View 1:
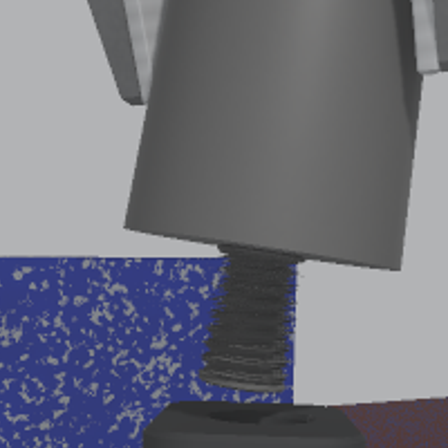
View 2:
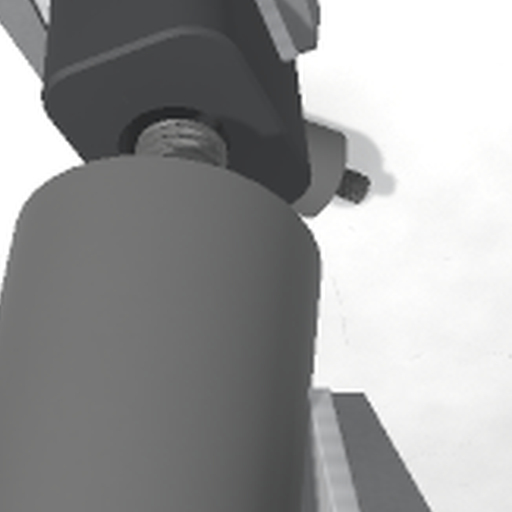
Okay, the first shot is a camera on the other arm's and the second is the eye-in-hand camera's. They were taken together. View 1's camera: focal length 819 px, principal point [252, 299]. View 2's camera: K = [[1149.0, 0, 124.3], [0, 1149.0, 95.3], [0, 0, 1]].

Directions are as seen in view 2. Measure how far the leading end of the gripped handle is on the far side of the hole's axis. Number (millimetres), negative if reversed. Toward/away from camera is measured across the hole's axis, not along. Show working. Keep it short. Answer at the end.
View 2: tip at [182, 149], hole at [174, 146]
View 1: tip at [241, 384], hole at [260, 416]
Let g be the gap along the axis, d the offset away from view 2's camera, and s the offset to the right in view 2
s ≈ 0.9 mm
In view 2 it looks 0.3 mm out along the axis: 0.73 g + 0.68 d = 0.3
In view 1 it looks 3.4 mm out along the axis: 0.99 g + 0.11 d + 0.05 s = 3.4
Solving: g = 3.8 mm, d = -3.6 mm
Answer: -3.6
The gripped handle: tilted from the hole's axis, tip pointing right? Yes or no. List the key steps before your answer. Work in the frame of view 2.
Tip at [182, 149]
30 mm back along its center line: [144, 398]
If it were straight, that would be at [189, 401]
The difference has a component of 44.9 px left
At about 11.43 px/mm, that's 44.9 / 11.43 = 3.9 mm
Its rear end leans asin(3.9 / 30) = 7° that way, so its tip points right
Answer: yes
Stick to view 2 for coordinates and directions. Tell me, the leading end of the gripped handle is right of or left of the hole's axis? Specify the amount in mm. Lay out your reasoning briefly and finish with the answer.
Tip at [182, 149], hole at [174, 146]
Gap along the axis ≈ 3.8 mm
Pushed straight in, it lands at [181, 123]
Its miss has a component of 8.0 px right
Scale that way ≈ 9.15 px/mm
Offset = 8.0 / 9.15 = 0.9 mm
Answer: right, 0.9 mm
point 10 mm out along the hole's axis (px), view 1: [263, 327]
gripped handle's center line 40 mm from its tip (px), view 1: [297, 17]
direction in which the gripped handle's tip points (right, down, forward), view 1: [-0.15, 0.99, 0.04]
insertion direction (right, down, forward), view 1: [-0.03, 1.00, -0.02]
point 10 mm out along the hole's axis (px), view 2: [175, 216]
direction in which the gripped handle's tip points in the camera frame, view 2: [0.14, -0.70, 0.70]
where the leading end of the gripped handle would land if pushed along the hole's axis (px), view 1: [240, 419]
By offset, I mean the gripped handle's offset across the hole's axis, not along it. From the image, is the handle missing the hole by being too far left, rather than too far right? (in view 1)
Yes
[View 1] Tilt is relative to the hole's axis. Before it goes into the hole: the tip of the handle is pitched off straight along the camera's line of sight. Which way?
Away from the lens
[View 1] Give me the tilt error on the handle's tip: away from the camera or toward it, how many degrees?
Away from the camera, 3°
